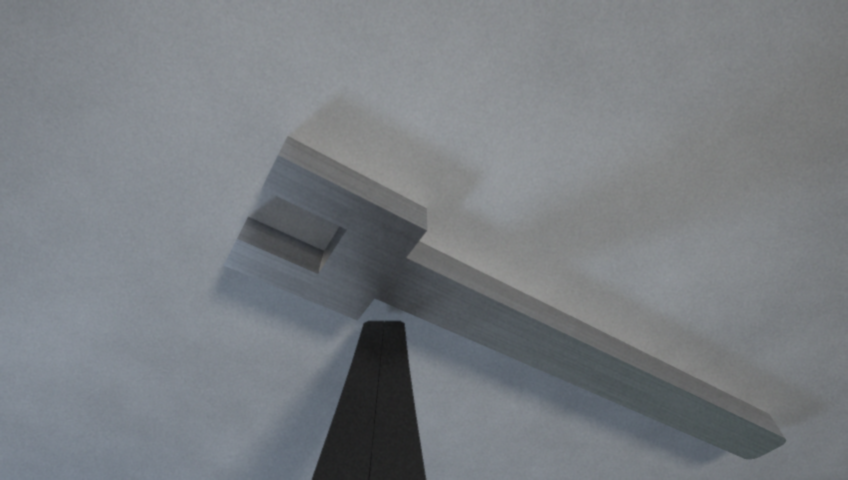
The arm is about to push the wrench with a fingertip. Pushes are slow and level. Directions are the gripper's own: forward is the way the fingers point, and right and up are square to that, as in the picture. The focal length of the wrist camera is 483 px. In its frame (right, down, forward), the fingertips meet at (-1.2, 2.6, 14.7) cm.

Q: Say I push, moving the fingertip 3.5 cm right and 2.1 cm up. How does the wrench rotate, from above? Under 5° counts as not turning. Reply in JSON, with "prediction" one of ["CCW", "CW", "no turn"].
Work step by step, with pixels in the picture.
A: The push goes from (384, 325) to (506, 273).
In the picture, it goes mostly right.
The center of mass is at (540, 336).
The push's line passes above the center of mass.
Pushing right, above the center of mass, turns it clockwise.
Answer: {"prediction": "CW"}
